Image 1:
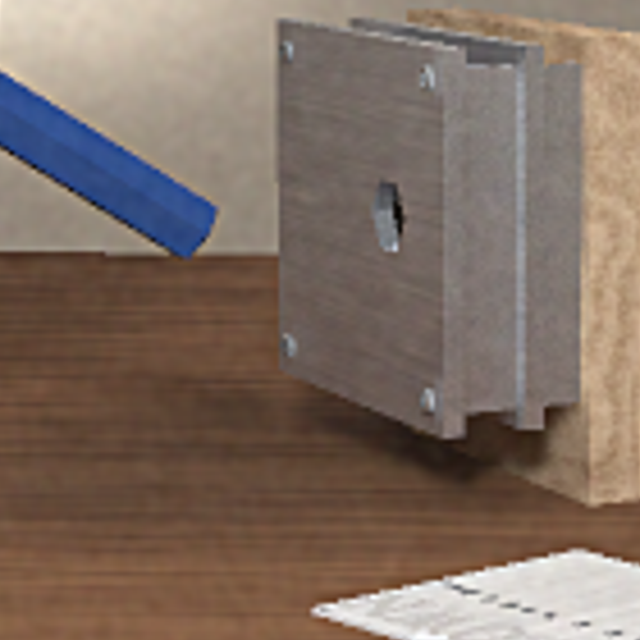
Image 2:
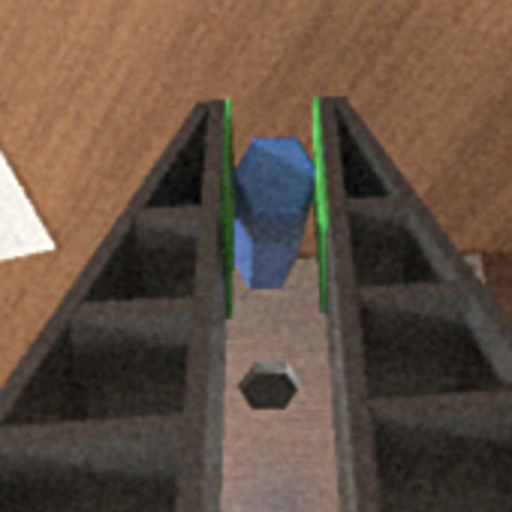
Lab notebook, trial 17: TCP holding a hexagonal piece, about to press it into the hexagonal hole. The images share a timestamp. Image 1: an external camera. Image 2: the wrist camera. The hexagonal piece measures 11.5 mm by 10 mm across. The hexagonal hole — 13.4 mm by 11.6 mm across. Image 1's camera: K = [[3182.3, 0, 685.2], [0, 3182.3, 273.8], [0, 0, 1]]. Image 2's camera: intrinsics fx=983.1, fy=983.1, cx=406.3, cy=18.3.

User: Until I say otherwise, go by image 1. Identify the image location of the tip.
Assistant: (199, 233)
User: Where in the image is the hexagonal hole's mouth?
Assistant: (388, 215)
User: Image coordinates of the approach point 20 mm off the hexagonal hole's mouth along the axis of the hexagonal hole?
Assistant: (279, 222)
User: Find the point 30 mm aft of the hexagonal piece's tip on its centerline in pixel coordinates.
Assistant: (48, 139)
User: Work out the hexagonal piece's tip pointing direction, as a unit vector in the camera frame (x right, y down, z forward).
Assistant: [0.75, 0.50, 0.44]
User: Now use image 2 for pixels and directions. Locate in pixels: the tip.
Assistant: (265, 262)
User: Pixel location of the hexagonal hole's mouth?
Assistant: (269, 385)
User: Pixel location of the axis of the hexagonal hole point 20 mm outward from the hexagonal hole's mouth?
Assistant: (267, 319)
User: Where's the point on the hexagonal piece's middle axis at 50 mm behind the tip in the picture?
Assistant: (273, 198)
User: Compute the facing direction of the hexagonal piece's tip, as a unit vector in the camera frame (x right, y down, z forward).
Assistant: [-0.15, 0.40, 0.90]
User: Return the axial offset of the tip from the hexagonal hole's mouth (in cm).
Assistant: 3.44 cm
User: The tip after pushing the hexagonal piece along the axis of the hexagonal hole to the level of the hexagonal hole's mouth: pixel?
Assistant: (269, 380)
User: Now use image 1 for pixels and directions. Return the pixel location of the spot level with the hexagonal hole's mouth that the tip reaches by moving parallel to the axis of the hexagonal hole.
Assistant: (388, 221)
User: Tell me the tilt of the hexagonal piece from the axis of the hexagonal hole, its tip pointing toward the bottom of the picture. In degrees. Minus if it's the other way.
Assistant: +34
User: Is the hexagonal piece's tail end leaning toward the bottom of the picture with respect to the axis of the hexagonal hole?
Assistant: no
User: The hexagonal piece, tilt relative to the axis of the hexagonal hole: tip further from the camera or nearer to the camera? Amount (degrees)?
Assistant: further, 1°
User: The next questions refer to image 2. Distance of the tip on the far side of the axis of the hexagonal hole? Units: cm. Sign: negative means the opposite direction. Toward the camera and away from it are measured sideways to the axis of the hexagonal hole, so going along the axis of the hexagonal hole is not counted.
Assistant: +0.10
